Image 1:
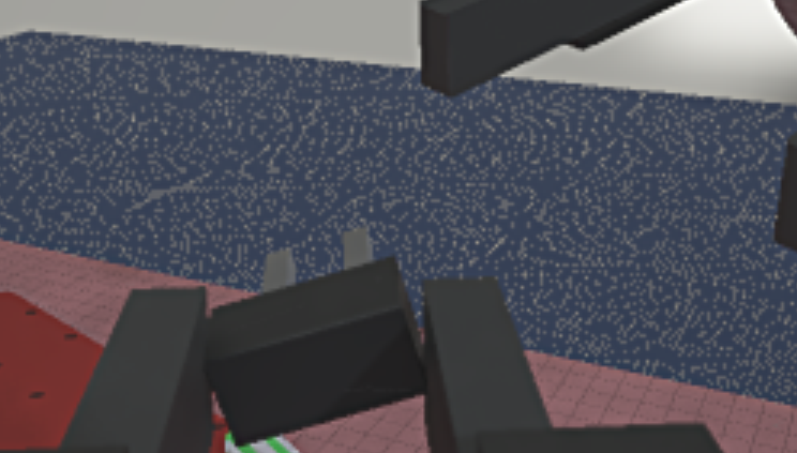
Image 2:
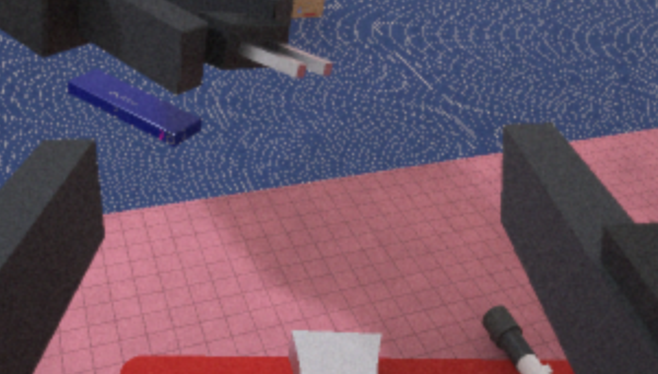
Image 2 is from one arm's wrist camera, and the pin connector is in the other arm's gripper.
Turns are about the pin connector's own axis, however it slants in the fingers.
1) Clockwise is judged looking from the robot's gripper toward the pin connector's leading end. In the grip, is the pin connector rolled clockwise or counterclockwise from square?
counterclockwise
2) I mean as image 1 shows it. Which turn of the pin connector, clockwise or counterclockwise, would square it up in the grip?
clockwise
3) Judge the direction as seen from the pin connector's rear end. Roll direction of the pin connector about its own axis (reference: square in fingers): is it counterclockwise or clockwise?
counterclockwise
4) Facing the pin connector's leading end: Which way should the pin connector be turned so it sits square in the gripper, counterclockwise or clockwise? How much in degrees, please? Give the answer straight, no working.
counterclockwise, 16 degrees
